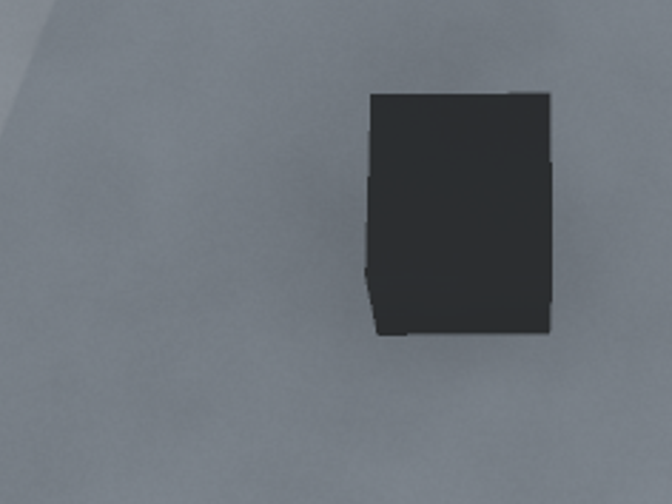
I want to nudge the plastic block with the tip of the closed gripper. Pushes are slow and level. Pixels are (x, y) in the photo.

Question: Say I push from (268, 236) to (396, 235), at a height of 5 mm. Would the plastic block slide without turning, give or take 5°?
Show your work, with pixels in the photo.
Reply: In the photo, it goes mostly right.
The center of mass is at (462, 216). Projected to the push's height, it's at (463, 235).
The push's line passes through the center of mass.
Pushing right, through the center of mass, slides it with almost no turn.
Answer: Yes
